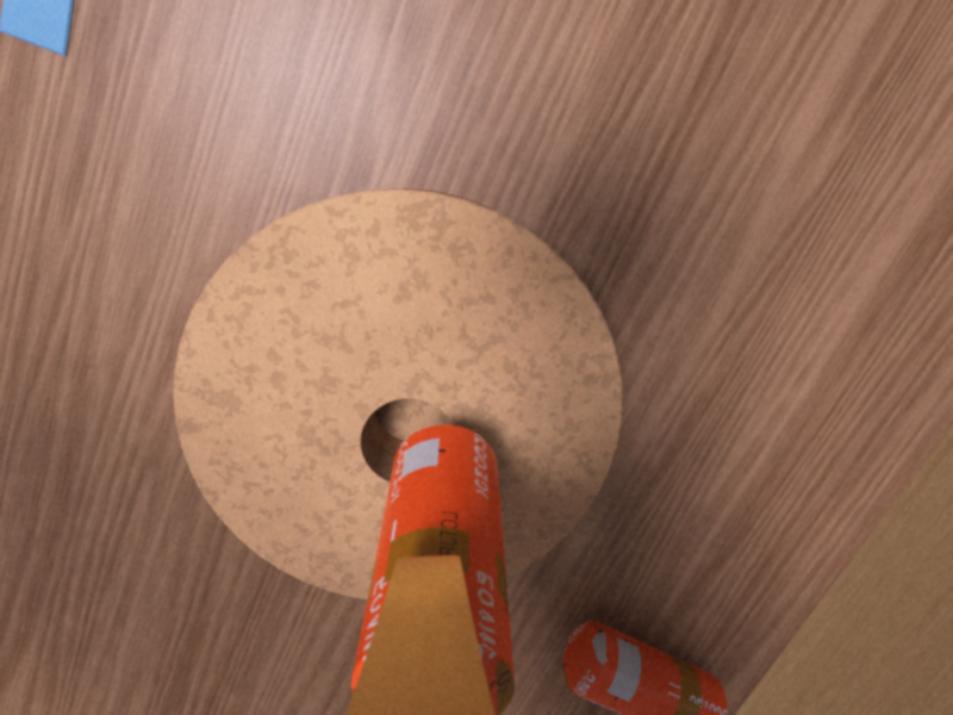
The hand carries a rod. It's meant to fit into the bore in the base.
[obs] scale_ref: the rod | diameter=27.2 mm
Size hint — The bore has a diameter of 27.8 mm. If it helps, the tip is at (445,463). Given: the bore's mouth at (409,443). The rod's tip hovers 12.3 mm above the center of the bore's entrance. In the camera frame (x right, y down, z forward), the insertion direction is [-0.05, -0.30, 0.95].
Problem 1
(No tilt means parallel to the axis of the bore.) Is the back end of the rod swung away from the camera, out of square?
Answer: Yes

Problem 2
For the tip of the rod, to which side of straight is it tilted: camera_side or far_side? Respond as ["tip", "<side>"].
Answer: ["tip", "camera_side"]

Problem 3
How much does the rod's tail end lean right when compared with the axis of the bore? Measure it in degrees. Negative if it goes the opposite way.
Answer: -1
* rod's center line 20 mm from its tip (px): (442,516)
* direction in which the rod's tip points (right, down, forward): [-0.02, -0.45, 0.89]
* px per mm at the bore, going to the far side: 3.2
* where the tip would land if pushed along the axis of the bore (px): (445,442)
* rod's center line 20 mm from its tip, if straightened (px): (445,505)
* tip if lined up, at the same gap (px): (406,464)
